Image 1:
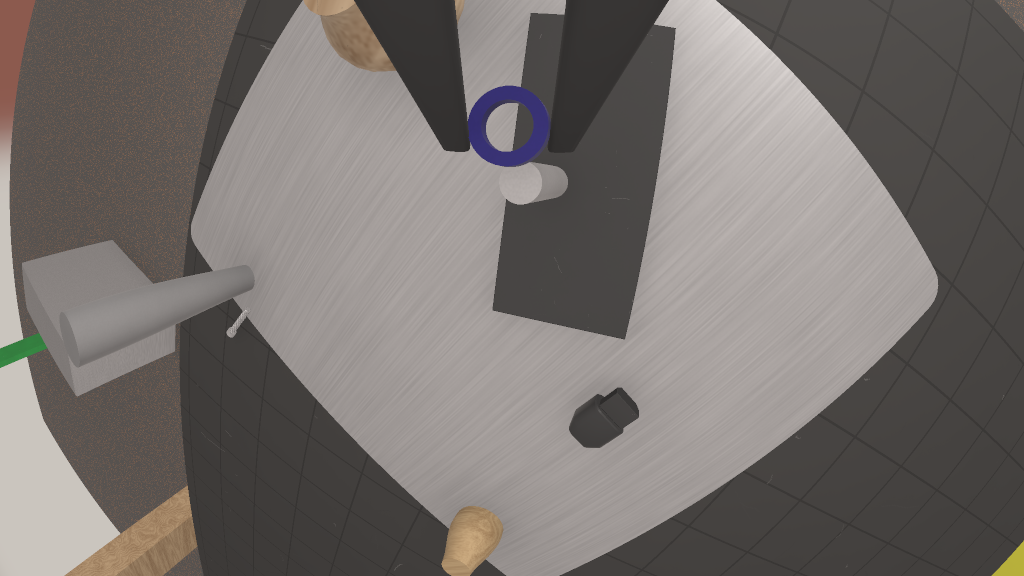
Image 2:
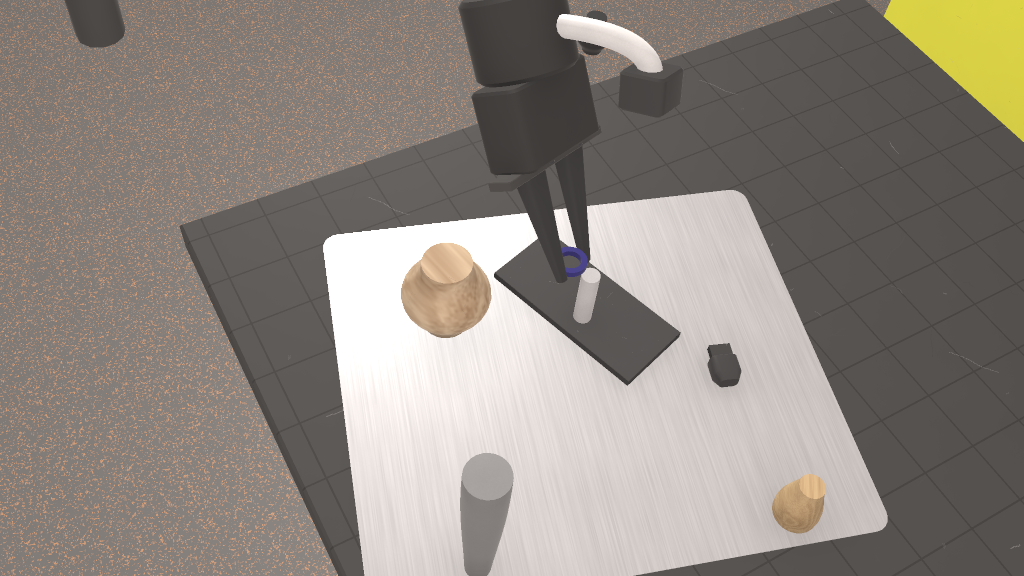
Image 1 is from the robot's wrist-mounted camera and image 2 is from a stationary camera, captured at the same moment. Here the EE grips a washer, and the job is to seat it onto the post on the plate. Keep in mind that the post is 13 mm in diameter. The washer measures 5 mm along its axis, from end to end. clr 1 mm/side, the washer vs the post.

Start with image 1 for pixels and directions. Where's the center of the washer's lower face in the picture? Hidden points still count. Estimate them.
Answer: x=510, y=127

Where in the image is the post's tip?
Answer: x=520, y=182

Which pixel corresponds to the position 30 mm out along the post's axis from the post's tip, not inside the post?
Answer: x=485, y=183

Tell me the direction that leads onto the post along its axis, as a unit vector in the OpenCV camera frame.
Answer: [0.29, -0.26, 0.92]

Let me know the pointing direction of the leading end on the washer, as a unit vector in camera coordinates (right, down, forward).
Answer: [0.25, -0.23, 0.94]

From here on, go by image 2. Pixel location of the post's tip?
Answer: x=591, y=275

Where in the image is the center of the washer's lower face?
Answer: x=569, y=264

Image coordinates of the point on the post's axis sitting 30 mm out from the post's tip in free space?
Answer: x=597, y=247

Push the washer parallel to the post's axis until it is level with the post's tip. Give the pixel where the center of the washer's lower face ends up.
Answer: x=569, y=265

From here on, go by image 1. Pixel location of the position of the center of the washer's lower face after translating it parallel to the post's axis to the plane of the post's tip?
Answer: x=512, y=128

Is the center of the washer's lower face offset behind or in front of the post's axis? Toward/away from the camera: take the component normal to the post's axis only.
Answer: Behind

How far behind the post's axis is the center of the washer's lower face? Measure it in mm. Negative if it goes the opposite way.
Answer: 5.5

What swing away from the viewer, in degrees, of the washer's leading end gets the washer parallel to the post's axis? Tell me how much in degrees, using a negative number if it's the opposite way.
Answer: -2

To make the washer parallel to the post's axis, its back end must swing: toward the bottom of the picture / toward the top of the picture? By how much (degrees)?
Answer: Down, 2 deg

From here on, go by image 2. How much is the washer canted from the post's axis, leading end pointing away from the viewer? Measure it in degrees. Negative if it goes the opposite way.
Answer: -3
